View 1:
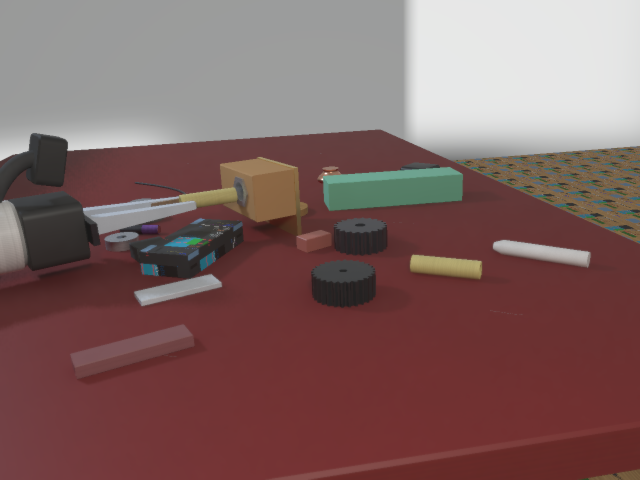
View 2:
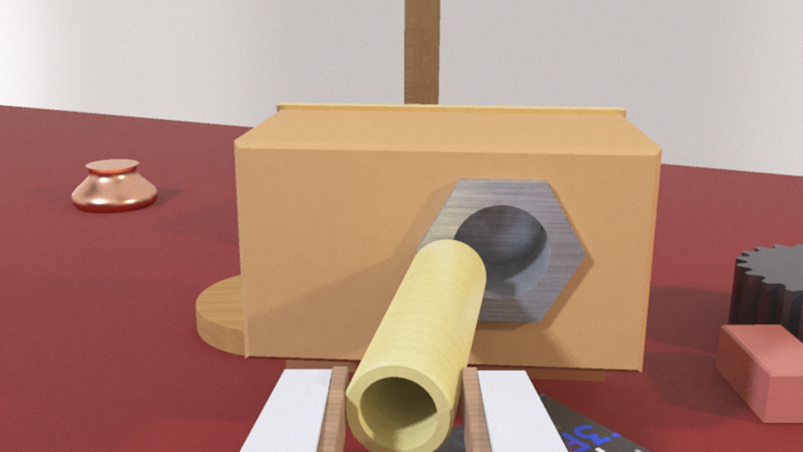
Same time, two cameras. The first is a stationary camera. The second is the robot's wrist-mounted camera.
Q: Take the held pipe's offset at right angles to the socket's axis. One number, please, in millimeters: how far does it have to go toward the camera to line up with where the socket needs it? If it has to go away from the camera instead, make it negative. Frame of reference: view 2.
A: +4.2 mm

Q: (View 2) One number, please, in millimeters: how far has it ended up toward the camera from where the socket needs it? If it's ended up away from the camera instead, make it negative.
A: -4.2 mm

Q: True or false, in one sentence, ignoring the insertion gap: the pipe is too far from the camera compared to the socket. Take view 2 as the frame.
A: True, it is too far from the camera.

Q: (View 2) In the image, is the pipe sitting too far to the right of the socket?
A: No

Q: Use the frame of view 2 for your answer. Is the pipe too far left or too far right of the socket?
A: left

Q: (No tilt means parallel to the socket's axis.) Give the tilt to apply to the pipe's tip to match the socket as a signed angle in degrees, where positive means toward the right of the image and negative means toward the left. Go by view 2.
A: -6°

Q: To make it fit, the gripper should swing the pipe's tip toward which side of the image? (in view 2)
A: Left
